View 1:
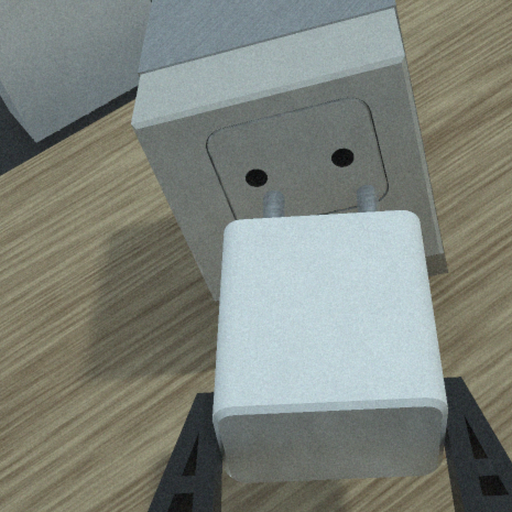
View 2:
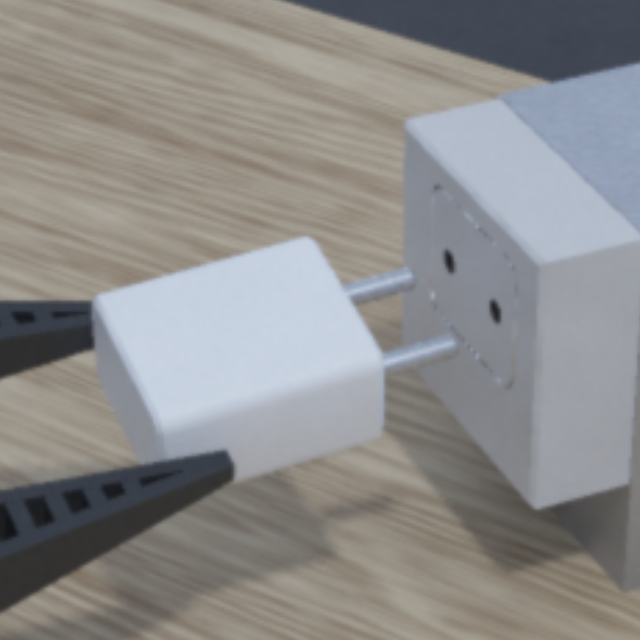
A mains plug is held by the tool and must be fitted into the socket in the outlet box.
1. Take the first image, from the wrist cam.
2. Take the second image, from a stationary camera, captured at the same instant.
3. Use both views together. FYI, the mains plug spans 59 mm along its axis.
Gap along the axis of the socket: 9.9 mm
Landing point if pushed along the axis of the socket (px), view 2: [481, 298]
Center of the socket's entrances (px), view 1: [299, 168]
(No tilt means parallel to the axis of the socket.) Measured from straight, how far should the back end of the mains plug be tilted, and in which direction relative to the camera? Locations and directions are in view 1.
4°, toward the camera
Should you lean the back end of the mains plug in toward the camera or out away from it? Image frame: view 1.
toward
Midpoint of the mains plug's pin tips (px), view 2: [433, 310]
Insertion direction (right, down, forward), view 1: [-0.02, -0.70, 0.71]
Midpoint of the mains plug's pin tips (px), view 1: [320, 193]
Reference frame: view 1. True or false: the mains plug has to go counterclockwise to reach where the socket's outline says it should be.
True.
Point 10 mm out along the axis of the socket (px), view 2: [423, 298]
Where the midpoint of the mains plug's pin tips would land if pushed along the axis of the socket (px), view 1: [318, 165]
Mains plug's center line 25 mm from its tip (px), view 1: [324, 285]
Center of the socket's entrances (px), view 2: [471, 286]
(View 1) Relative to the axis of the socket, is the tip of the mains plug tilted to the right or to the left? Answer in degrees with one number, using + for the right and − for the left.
1
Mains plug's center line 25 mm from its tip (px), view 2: [306, 347]
